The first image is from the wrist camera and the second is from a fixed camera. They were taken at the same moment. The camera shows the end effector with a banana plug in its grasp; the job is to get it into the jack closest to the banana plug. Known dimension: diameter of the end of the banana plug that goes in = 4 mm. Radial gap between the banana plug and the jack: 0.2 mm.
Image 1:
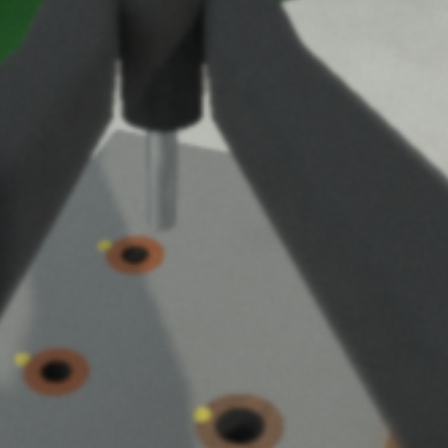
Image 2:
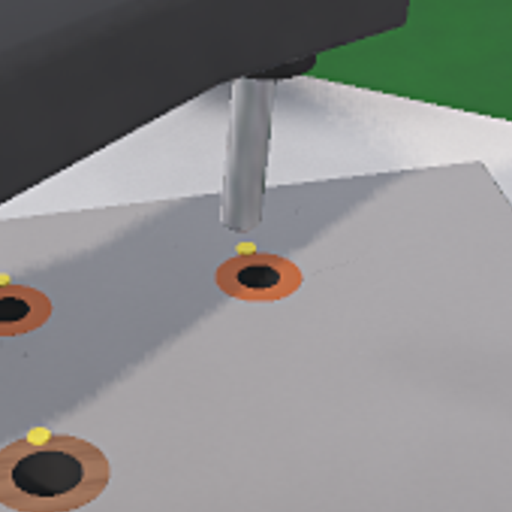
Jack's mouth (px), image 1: [135, 254]
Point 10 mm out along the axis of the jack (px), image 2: [259, 191]
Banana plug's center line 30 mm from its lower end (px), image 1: [161, 28]
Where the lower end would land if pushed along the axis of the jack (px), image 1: [164, 279]
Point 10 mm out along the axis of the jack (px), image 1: [131, 203]
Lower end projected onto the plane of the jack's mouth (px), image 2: [239, 316]
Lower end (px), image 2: [239, 224]
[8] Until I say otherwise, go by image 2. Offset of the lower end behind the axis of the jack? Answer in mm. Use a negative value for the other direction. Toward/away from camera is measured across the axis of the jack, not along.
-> -6.9
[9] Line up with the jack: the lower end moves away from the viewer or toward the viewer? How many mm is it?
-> Away, 6.9 mm
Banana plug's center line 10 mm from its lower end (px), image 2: [249, 130]
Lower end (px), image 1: [162, 225]
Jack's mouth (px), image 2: [258, 277]
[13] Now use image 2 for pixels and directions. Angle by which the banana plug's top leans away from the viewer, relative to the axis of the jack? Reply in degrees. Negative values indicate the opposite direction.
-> +1
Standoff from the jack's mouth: 10.5 mm
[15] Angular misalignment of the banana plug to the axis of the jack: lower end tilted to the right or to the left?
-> Left
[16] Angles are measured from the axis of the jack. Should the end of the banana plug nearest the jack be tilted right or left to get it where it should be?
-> right
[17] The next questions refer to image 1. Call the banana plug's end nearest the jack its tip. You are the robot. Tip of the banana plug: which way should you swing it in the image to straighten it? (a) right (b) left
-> a
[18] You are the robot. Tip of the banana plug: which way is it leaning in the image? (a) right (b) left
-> b
